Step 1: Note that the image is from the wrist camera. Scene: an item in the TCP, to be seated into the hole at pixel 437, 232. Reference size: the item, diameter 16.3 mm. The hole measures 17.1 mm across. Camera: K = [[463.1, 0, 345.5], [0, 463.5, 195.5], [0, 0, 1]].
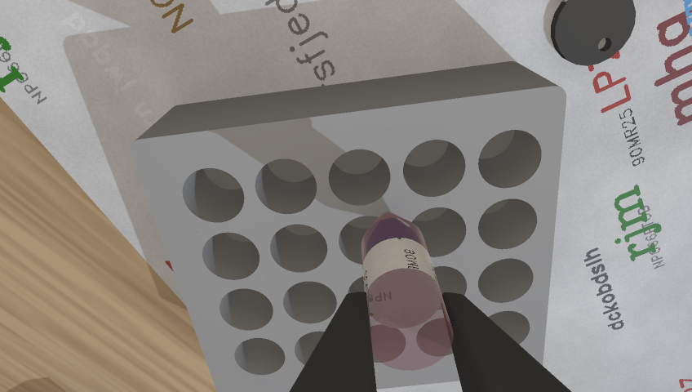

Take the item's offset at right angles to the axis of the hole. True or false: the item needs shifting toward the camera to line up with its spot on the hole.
False

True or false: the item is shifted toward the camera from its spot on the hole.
True

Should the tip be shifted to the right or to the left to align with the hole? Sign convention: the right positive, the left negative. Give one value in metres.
0.0126
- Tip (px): (387, 217)
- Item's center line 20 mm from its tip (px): (395, 257)
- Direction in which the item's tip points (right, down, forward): [-0.01, -0.45, 0.90]
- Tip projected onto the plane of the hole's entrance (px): (387, 215)
